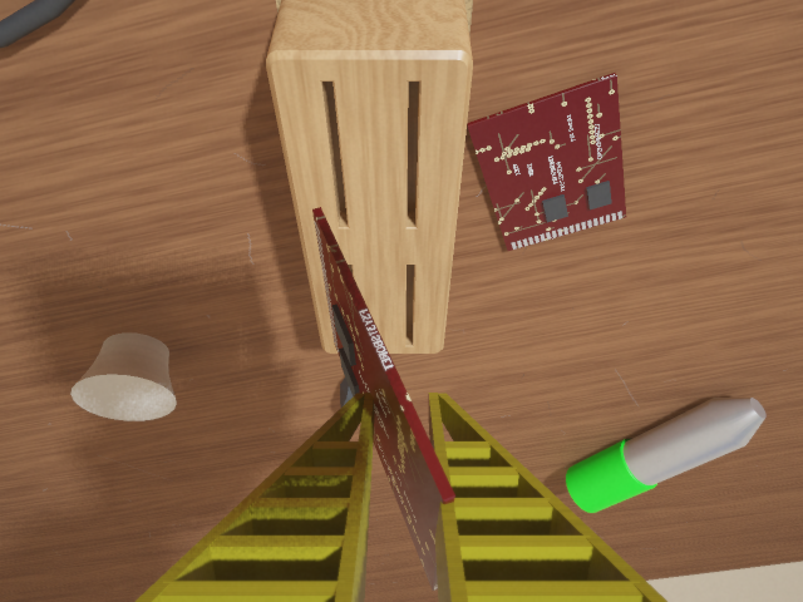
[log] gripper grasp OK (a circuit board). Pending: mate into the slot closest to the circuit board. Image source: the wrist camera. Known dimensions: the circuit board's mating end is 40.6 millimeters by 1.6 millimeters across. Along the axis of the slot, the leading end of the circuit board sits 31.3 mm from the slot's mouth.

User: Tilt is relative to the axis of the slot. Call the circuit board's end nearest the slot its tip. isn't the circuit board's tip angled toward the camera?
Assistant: no

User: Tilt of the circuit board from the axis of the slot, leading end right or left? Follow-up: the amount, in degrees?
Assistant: 21° left

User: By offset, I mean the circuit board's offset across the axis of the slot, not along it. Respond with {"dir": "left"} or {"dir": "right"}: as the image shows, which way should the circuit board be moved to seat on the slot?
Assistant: {"dir": "left"}

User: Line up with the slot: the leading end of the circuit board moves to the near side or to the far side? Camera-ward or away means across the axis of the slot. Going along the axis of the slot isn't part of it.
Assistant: Near side

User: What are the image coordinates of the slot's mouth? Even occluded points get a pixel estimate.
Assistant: [336, 164]

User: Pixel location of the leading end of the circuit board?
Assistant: [328, 283]

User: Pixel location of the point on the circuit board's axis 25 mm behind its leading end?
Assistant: [369, 381]

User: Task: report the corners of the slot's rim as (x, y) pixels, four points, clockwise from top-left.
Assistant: [321, 82], [332, 82], [347, 227], [338, 227]

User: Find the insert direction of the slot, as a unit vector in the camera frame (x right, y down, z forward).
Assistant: [0.00, -0.79, 0.61]

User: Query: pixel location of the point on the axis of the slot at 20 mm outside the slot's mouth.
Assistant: [329, 226]

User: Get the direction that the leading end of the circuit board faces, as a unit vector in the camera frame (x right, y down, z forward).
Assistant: [-0.37, -0.71, 0.60]

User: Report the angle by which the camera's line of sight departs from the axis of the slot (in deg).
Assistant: 40

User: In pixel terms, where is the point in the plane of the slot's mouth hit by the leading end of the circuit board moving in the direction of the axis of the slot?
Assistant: [338, 181]
